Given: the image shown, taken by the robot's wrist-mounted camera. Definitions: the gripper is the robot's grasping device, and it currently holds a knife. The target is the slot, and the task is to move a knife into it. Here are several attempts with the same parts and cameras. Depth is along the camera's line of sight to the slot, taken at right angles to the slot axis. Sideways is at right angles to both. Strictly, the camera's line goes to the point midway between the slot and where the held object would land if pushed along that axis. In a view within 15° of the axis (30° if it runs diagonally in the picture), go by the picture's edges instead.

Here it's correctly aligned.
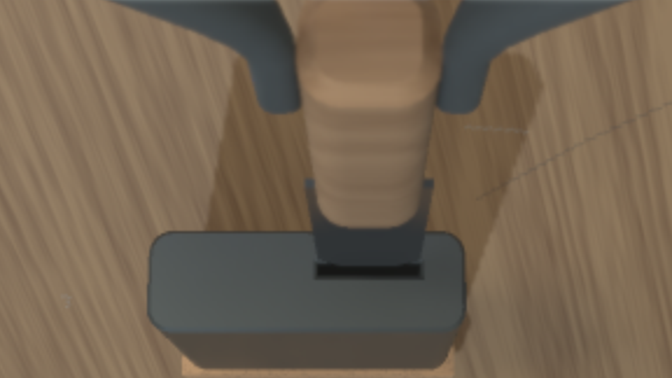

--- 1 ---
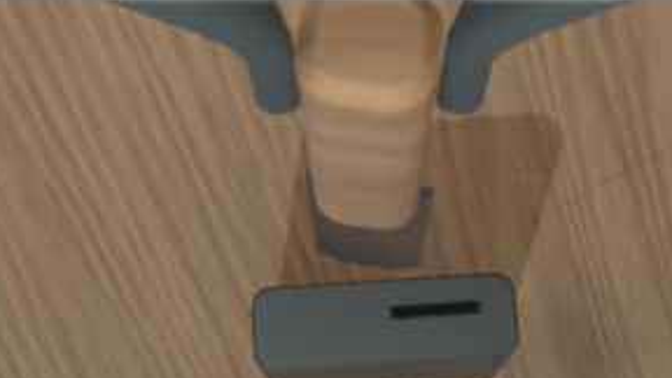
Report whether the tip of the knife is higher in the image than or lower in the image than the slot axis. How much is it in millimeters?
0.9 mm lower
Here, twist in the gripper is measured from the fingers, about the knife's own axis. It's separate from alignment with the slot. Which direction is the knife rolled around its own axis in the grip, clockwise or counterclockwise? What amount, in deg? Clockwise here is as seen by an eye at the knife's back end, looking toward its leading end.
9 degrees clockwise
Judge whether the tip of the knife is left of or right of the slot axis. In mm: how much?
15.0 mm left
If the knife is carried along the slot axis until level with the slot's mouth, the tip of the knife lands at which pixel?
[368, 312]

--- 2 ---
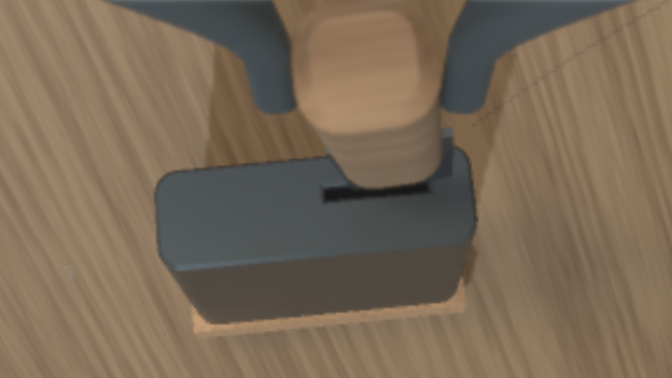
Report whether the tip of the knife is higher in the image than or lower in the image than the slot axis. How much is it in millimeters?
0.6 mm higher
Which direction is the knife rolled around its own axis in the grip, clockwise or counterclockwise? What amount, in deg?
8 degrees counterclockwise
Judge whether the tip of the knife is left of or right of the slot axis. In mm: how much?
4.9 mm right
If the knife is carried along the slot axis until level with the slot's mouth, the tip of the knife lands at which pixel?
[403, 185]

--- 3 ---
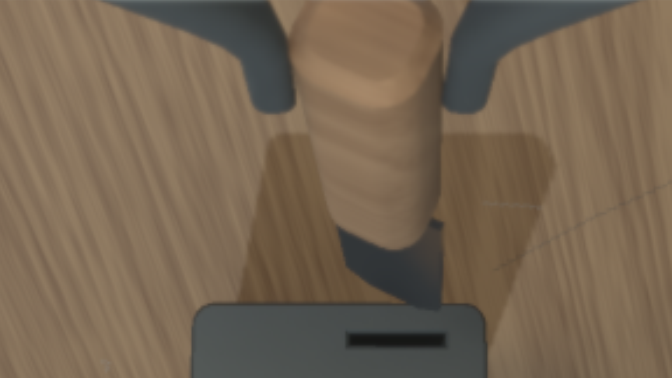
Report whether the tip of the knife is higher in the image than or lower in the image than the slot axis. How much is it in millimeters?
3.0 mm higher
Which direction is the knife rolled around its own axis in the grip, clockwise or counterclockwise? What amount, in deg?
26 degrees clockwise
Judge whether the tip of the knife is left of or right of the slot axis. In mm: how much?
0.9 mm left
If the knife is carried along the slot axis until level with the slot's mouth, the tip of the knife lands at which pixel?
[392, 324]

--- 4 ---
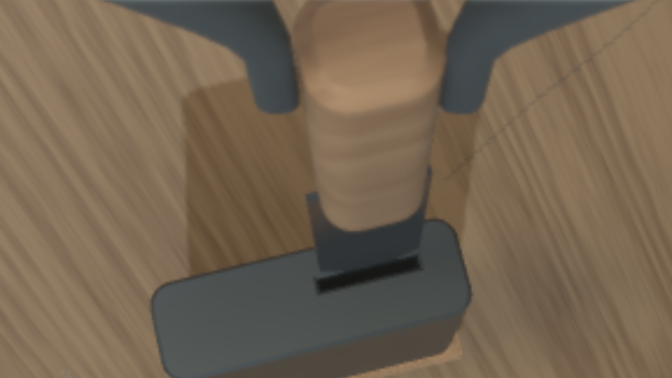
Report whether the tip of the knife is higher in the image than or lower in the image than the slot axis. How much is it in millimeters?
0.4 mm higher
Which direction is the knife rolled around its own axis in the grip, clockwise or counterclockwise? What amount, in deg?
14 degrees counterclockwise
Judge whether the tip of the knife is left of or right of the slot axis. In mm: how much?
0.0 mm
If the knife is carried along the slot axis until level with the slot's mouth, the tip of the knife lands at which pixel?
[368, 270]

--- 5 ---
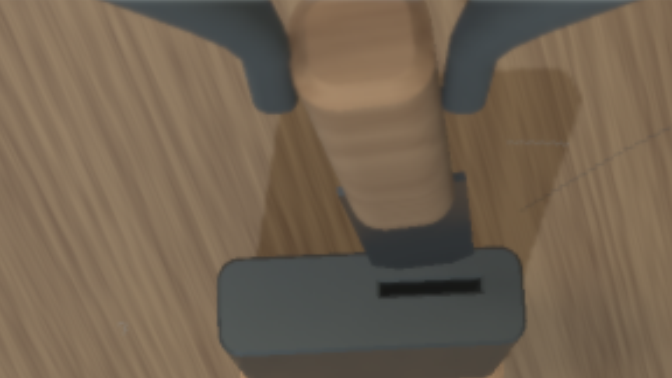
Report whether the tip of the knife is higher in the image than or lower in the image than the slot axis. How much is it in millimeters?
1.4 mm higher
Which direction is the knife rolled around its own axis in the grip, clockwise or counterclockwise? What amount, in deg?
6 degrees counterclockwise
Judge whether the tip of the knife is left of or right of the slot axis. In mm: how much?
1.7 mm left
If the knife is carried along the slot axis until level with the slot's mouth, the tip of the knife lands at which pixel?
[421, 279]

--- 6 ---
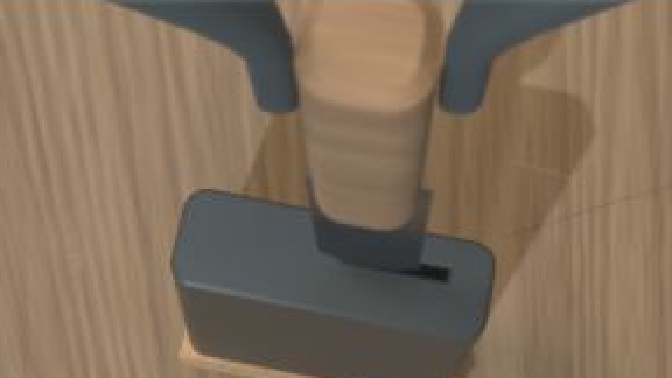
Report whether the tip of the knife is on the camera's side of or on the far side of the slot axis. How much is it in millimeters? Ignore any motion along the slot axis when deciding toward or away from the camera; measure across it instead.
2.2 mm to the camera's side
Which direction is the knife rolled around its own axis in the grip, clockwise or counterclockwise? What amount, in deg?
10 degrees clockwise
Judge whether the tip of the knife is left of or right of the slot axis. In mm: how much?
5.2 mm left
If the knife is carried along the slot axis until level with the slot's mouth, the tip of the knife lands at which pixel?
[368, 267]

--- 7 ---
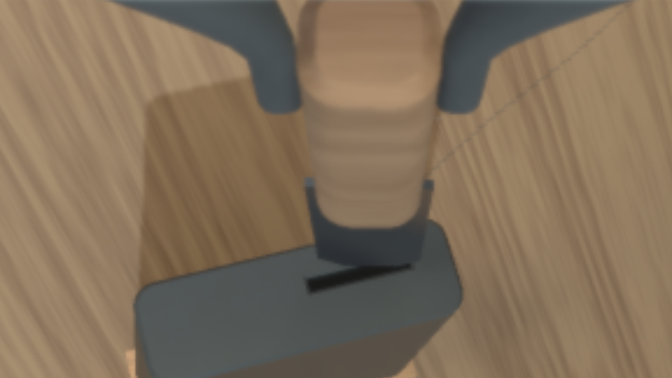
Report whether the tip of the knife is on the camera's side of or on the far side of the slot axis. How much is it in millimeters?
1.8 mm to the far side
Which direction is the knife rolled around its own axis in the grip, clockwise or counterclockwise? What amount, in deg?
1 degree clockwise
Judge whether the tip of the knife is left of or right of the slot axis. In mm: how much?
0.8 mm right
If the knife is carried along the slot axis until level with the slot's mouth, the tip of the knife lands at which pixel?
[367, 266]
